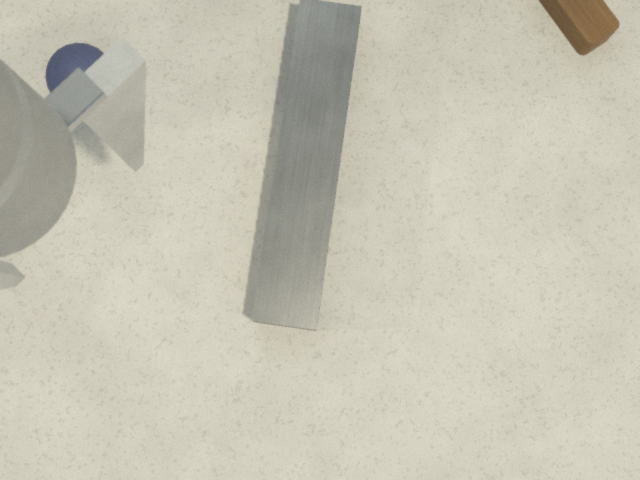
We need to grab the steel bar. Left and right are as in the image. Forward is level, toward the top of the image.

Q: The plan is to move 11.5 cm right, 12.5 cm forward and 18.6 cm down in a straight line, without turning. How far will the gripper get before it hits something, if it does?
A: About 22.7 cm
